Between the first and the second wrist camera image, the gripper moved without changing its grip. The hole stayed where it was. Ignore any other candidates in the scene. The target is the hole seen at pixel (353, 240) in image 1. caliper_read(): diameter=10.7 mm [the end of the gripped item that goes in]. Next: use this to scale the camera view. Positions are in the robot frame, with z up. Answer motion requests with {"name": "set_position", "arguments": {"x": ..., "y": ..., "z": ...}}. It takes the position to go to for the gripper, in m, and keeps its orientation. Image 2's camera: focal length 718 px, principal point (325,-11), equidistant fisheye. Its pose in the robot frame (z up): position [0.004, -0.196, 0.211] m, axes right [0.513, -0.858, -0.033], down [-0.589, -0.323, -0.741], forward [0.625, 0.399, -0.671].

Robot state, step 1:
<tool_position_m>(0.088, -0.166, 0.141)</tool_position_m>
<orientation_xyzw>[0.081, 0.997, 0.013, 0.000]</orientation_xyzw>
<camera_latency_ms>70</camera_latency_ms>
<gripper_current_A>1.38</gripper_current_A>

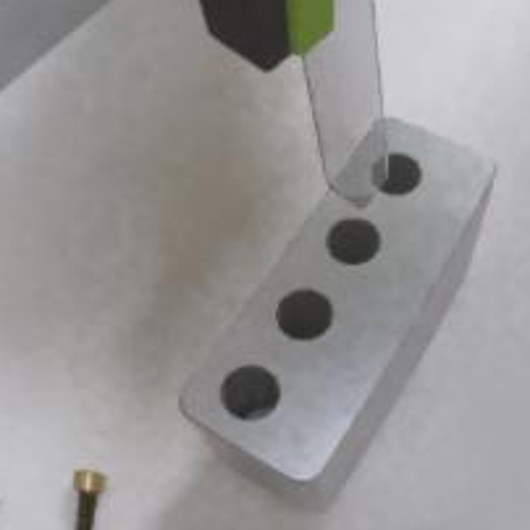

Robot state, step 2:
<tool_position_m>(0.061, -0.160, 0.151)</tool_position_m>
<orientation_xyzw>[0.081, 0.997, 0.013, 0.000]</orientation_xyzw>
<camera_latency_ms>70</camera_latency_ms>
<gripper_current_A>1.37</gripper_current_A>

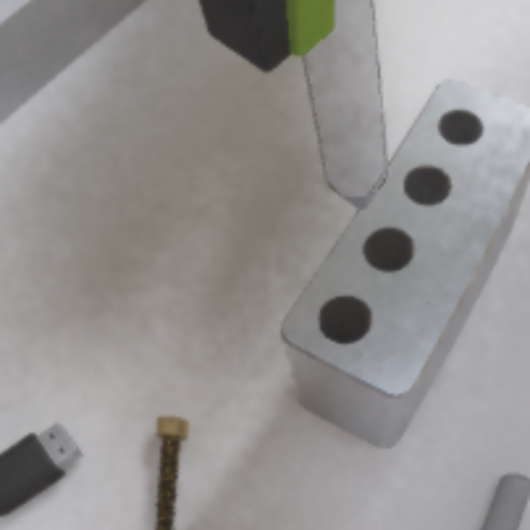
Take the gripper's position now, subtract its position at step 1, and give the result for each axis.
(-0.027, 0.006, 0.010)
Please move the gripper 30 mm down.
{"name": "set_position", "arguments": {"x": 0.061, "y": -0.160, "z": 0.121}}
